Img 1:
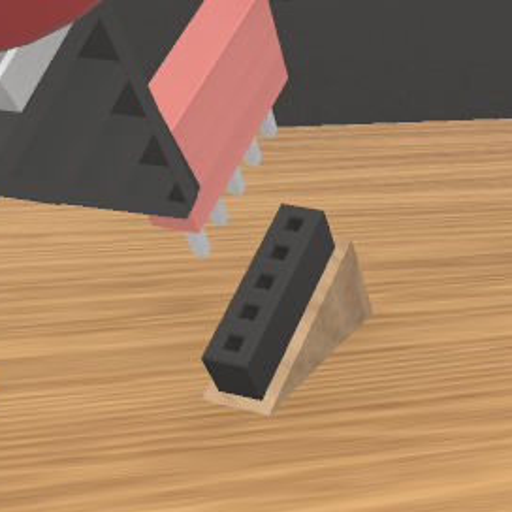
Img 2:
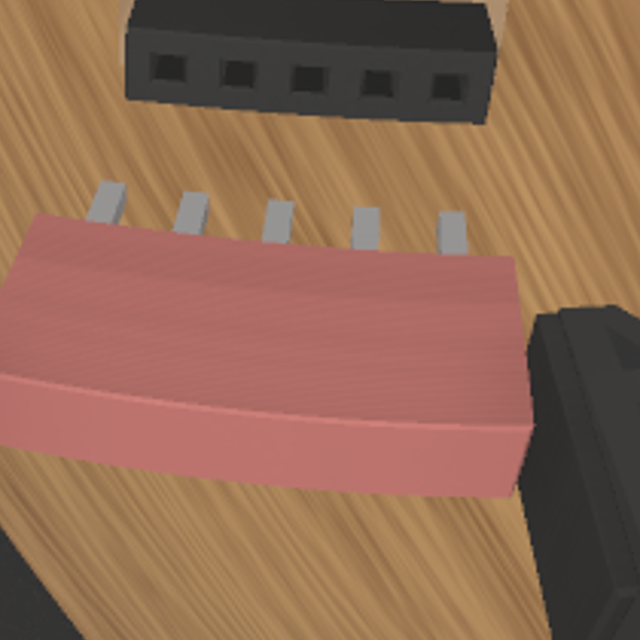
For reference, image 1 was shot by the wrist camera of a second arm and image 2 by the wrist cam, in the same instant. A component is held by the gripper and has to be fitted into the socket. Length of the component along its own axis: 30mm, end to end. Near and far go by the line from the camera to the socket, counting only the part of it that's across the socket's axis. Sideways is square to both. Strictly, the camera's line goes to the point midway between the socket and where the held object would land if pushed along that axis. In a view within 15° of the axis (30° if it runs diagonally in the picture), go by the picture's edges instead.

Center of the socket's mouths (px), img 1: (264, 280)

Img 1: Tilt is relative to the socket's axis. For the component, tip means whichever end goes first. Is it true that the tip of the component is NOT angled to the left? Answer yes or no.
no
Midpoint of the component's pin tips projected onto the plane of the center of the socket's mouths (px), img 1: (270, 272)
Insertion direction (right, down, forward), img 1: [0.12, 0.50, 0.85]
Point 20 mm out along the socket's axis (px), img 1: (236, 213)

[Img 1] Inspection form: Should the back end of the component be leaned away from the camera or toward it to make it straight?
The back end should be leaned 2° toward the camera.

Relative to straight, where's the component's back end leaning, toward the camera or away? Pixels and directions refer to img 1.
It's leaning away from the camera.

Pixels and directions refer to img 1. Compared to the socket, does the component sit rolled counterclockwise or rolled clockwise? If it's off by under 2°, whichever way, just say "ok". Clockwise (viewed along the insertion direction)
ok
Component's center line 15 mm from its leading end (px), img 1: (216, 127)
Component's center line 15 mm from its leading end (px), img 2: (263, 317)

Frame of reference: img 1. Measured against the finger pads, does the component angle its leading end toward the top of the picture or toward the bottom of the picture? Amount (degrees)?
7° down
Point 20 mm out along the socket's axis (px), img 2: (305, 190)
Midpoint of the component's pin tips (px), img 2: (280, 210)
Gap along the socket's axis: 24 mm
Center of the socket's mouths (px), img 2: (309, 81)
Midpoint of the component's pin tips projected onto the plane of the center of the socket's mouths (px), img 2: (289, 76)
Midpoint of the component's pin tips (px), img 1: (237, 190)

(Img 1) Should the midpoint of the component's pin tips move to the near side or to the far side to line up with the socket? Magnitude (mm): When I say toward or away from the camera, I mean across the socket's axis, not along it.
1 mm to the near side

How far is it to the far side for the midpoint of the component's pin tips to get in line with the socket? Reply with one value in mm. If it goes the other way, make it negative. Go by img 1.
-1

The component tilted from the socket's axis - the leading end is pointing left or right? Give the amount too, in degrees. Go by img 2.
3° right
